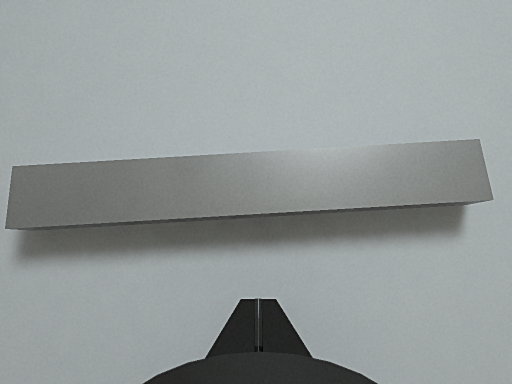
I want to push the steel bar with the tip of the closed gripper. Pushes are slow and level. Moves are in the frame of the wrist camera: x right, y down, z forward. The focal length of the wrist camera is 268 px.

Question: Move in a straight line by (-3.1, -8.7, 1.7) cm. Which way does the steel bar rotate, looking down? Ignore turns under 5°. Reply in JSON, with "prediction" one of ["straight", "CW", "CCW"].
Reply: {"prediction": "CW"}

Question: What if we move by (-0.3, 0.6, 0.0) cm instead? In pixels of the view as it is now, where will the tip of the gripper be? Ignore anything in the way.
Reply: (251, 318)
